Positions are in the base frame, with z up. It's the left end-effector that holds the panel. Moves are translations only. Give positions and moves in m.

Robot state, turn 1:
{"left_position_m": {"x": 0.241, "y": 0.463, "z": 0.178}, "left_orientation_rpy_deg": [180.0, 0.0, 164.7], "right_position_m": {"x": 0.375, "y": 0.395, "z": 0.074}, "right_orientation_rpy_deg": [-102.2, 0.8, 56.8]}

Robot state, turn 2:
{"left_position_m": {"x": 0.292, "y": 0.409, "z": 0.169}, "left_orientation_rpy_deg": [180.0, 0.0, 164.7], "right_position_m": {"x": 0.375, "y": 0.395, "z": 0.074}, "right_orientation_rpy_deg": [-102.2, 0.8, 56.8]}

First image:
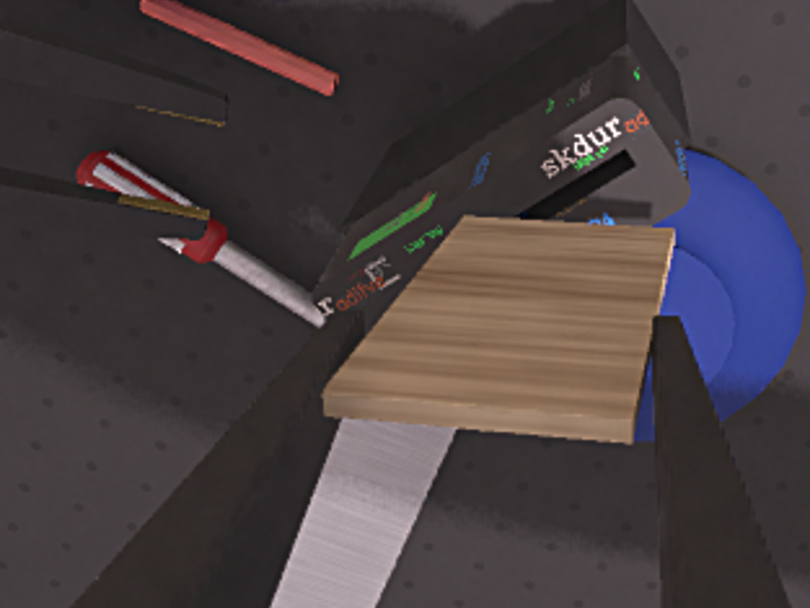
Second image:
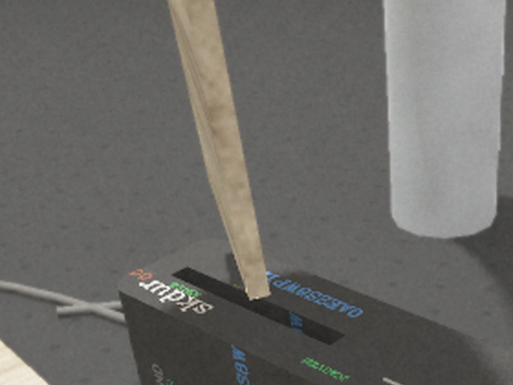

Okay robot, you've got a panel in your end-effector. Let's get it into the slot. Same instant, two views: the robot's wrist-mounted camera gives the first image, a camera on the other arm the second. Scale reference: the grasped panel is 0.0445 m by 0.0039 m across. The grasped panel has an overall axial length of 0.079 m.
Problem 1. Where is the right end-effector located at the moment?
{"x": 0.375, "y": 0.395, "z": 0.074}

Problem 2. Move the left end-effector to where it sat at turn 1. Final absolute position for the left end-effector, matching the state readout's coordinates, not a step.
{"x": 0.241, "y": 0.463, "z": 0.178}

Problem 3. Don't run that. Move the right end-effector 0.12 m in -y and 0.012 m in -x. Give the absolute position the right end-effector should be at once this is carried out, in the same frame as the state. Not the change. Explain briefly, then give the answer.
Now at {"x": 0.375, "y": 0.395, "z": 0.074}
Move by {"x": -0.012, "y": -0.120, "z": 0.000}
x: 0.375 - 0.012 = 0.363
y: 0.395 - 0.120 = 0.275
z: 0.074 + 0.000 = 0.074
Answer: {"x": 0.363, "y": 0.275, "z": 0.074}
